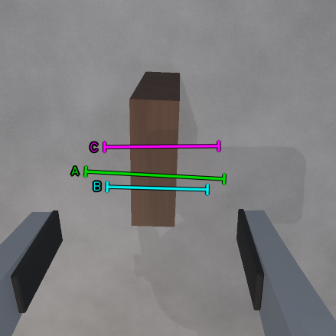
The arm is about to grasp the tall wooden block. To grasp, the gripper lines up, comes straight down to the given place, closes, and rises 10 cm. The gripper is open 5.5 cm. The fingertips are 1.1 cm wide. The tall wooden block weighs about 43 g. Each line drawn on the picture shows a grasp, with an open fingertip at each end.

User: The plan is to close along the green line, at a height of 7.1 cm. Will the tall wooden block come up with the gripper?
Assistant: No.
